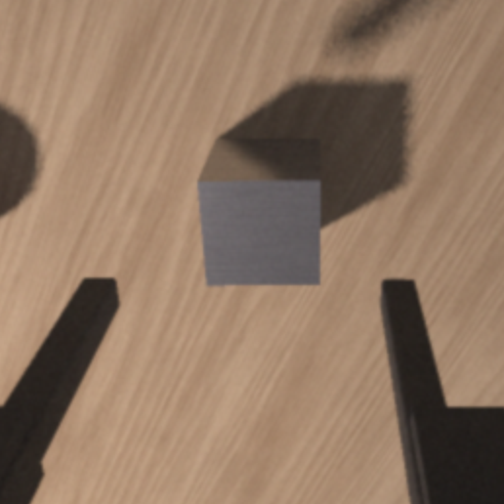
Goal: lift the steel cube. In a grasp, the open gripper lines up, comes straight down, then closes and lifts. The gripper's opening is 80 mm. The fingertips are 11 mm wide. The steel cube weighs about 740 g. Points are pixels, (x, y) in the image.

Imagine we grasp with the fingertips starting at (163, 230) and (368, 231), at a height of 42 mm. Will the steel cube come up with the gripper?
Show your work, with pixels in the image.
Way in: clear.
The fingers overlap it by 3 mm from their tips.
Width at the pads: 45 mm
Once gripped, the pads press on it head-on.
Weight: about 740 g
Center of mass: (265, 208), 0 mm horizontally from the middle of where it's gripped
The pads can hold that.
Answer: Yes
